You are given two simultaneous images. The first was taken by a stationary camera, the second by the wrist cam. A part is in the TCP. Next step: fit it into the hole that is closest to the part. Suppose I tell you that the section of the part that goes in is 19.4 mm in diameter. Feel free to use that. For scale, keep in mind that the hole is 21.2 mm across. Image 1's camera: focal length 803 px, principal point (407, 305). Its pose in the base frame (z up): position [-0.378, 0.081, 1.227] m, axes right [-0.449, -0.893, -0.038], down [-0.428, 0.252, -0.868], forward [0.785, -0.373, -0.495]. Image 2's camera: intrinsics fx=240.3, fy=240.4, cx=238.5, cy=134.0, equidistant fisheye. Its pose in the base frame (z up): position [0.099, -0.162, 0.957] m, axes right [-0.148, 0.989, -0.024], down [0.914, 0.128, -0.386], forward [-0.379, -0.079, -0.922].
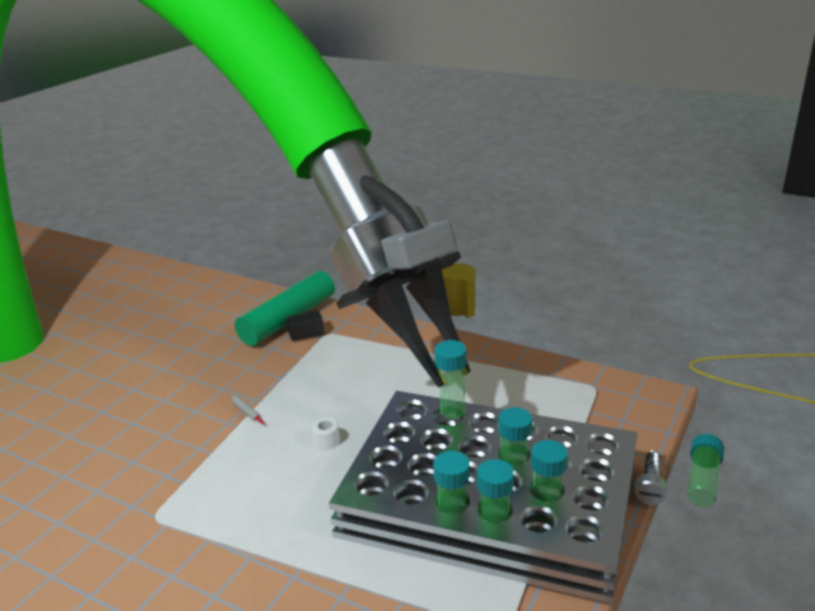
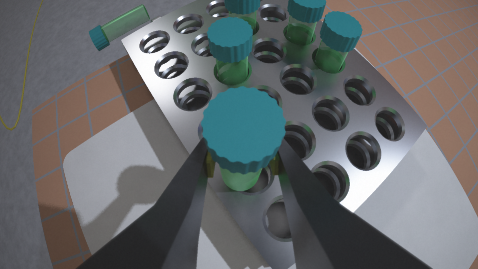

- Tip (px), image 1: (453, 412)
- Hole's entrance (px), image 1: (447, 416)
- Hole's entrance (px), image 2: (251, 172)
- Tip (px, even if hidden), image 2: (240, 173)
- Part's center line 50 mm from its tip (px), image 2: (242, 136)
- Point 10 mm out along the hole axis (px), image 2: (252, 167)
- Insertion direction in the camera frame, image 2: [0.02, 0.39, 0.92]
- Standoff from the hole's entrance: 0.5 mm
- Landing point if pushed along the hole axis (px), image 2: (240, 173)
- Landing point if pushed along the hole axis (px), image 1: (453, 412)
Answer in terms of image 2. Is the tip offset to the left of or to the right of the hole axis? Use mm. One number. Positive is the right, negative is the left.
-5.8
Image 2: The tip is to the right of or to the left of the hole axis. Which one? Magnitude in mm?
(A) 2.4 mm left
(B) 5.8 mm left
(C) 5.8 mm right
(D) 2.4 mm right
B
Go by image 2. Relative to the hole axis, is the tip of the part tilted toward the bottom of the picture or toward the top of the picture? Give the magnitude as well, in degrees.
0 deg
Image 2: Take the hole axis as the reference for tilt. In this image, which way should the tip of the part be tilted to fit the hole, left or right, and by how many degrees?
Right, 2 degrees
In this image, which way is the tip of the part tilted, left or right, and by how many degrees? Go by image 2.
Left, 2 degrees
